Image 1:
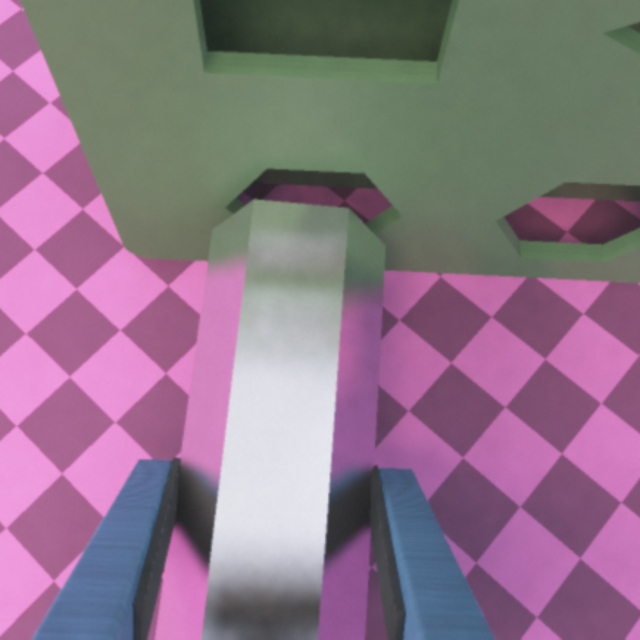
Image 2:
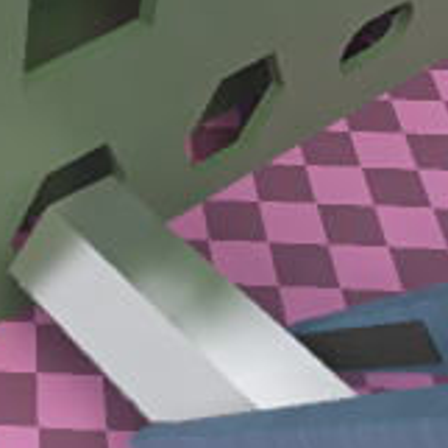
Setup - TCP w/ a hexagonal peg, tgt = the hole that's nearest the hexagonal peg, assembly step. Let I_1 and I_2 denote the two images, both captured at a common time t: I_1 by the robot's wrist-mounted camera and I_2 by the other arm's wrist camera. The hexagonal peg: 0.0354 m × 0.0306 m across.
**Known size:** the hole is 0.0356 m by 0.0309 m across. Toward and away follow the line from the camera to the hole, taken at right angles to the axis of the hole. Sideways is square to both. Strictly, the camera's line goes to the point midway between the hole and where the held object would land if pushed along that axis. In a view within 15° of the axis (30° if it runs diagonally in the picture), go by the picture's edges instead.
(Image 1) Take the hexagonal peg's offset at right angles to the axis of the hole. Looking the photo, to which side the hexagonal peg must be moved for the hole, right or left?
Right

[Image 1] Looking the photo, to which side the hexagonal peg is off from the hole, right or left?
Left

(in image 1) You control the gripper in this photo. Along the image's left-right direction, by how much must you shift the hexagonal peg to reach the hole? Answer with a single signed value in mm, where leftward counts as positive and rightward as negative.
-3 mm

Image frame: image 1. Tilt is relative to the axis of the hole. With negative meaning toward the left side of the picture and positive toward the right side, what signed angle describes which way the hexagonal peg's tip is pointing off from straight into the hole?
+2°

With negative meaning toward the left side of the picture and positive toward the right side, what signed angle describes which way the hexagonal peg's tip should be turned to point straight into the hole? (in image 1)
-2°

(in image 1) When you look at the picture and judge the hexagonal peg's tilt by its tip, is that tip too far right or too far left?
The tip is too far right.

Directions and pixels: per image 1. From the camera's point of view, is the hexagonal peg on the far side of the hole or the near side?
The far side

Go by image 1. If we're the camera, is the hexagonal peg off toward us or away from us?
away from us

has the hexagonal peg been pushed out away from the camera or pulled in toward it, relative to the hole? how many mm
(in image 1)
pushed out away from the camera, 5 mm

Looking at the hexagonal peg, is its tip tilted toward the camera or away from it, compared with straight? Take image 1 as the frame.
toward

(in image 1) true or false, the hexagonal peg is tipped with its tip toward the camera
true

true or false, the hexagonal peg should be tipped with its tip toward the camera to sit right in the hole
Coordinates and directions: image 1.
false
